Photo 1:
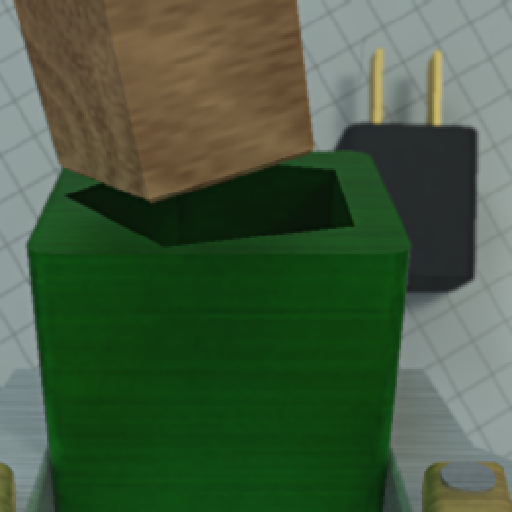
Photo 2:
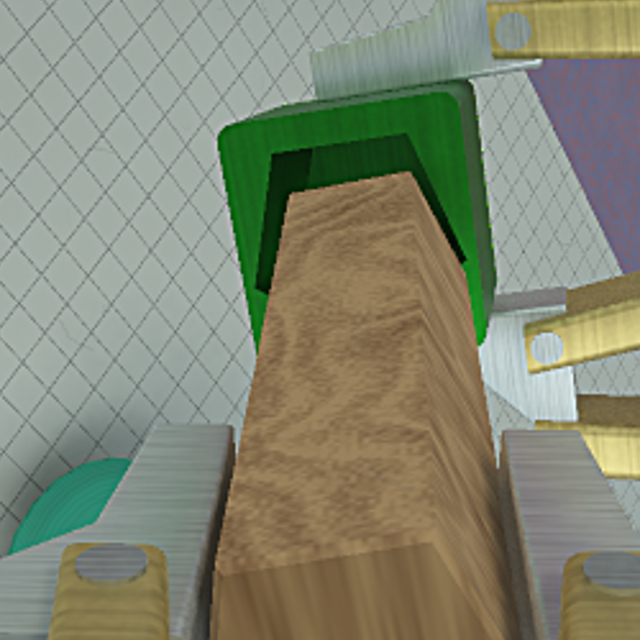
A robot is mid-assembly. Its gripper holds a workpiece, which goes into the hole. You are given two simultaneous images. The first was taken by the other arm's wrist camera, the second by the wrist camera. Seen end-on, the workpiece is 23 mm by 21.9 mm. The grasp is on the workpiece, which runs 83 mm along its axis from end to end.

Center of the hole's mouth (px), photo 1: (218, 195)
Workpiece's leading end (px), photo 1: (194, 146)
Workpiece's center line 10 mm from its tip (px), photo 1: (172, 26)
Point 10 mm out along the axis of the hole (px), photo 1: (218, 80)
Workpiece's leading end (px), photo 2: (365, 261)
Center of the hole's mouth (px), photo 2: (353, 239)
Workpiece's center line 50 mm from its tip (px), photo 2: (360, 450)
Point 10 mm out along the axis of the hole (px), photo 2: (341, 253)
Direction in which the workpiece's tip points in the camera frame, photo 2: [0.01, -0.51, 0.86]
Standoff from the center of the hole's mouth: 4.9 mm
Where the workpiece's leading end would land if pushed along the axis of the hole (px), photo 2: (371, 254)
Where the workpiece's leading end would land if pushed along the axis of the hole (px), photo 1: (195, 202)
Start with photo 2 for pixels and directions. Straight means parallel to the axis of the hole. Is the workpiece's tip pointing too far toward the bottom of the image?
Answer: No
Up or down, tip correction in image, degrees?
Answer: Down 9°
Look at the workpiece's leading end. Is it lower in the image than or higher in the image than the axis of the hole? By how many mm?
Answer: Lower, 1.8 mm
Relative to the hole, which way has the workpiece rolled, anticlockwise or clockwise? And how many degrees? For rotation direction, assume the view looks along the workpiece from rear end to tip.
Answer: Anticlockwise, 2°
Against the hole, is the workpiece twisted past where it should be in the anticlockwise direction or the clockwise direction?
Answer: anticlockwise
